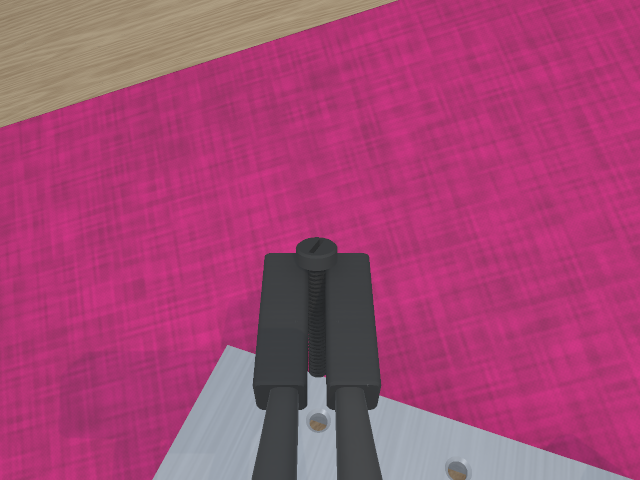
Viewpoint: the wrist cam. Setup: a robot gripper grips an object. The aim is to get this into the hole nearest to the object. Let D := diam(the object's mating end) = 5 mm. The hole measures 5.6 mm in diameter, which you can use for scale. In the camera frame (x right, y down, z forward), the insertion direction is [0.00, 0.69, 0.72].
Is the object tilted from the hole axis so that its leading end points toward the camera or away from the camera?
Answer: Toward

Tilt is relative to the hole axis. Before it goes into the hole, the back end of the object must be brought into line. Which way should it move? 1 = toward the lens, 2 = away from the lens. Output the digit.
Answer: 1

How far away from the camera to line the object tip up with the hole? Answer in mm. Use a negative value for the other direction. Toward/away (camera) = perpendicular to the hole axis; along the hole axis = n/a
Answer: 0.1

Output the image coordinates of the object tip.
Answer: (318, 371)

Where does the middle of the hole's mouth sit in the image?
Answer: (318, 420)

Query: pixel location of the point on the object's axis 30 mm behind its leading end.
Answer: (316, 274)

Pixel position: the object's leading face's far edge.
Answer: (318, 365)

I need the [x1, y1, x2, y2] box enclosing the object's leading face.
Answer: [308, 365, 327, 378]

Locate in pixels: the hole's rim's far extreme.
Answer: (318, 411)

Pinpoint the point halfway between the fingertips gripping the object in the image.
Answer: (316, 267)

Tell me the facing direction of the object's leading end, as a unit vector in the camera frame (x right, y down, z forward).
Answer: [0.01, 0.88, 0.47]

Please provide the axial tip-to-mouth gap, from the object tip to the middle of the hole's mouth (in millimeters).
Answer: 30.1 mm

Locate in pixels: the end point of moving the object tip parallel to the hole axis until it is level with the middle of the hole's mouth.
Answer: (317, 420)

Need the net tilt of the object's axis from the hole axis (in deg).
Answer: 18°
